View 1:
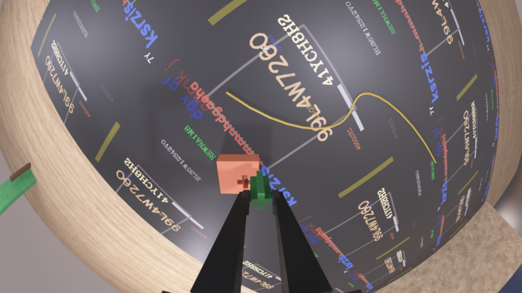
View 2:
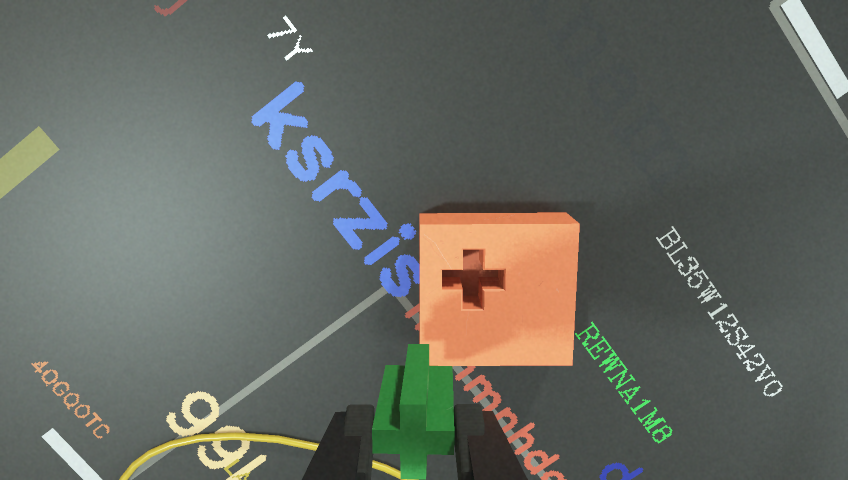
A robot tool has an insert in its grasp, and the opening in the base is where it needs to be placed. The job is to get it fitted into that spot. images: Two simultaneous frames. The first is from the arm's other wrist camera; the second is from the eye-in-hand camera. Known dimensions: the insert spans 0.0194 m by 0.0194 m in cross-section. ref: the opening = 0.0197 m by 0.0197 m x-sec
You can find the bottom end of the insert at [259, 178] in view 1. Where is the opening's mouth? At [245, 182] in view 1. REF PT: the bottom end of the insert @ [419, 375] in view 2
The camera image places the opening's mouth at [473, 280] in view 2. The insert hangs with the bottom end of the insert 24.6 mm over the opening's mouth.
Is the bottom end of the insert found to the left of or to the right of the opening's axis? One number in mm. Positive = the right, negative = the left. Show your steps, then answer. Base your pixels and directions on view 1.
Leading end at [259, 178], opening at [245, 182]
Gap along the axis ≈ 24.6 mm
Pushed straight in, it lands at [259, 167]
Its miss has a component of 12.9 px to the right
Scale that way ≈ 0.83 px/mm
Offset = 12.9 / 0.83 = 15.5 mm
Answer: +15.5
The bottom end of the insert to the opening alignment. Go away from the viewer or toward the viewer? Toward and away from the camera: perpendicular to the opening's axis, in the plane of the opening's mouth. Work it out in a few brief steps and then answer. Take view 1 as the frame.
View 1: leading end at [259, 178], opening at [245, 182]
View 2: leading end at [419, 375], opening at [473, 280]
Let g be the gap along the axis, d the offset away from view 1's camera, and s the offset to the right in view 1
s ≈ 15.6 mm
In view 1 it looks -5.8 mm out along the axis: 0.56 g + 0.82 d - 0.05 s = -5.8
In view 2 it looks 21.9 mm out along the axis: 0.29 g - 0.89 d - 0.36 s = 21.9
Solving: g = 24.6 mm, d = -22.9 mm
Answer: Away
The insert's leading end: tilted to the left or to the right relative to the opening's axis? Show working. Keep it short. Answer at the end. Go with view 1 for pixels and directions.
Leading end at [259, 178]
30 mm back along its center line: [260, 195]
If it were straight, that would be at [259, 195]
The difference has a component of 1.5 px to the right
At about 1.08 px/mm, that's 1.5 / 1.08 = 1.4 mm
Its tail end leans asin(1.4 / 30) = 3° that way, so its leading end points to the left
Answer: Left
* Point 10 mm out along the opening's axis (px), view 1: [244, 186]
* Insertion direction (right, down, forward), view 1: [0.00, -0.39, 0.92]
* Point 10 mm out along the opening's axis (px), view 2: [475, 289]
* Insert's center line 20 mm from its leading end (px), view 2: [416, 406]
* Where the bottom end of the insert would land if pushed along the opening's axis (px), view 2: [418, 344]
